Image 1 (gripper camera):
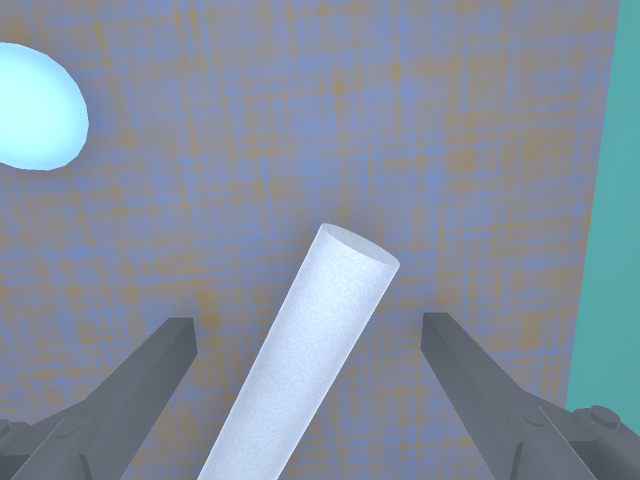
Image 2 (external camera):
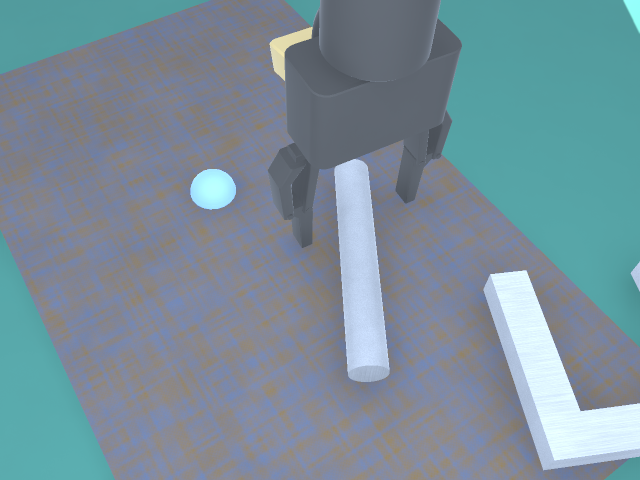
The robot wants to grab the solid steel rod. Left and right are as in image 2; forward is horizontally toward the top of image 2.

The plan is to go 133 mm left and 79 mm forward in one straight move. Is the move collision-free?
No
